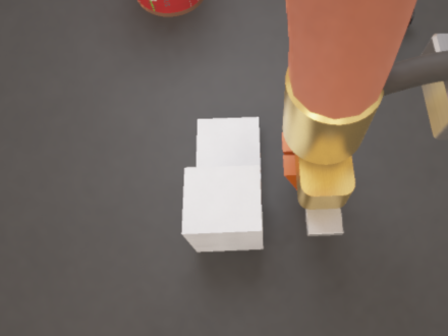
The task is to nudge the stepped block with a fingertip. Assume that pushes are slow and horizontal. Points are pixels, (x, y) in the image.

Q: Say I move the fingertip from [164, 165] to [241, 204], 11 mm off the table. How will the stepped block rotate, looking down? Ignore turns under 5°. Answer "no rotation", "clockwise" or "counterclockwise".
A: clockwise
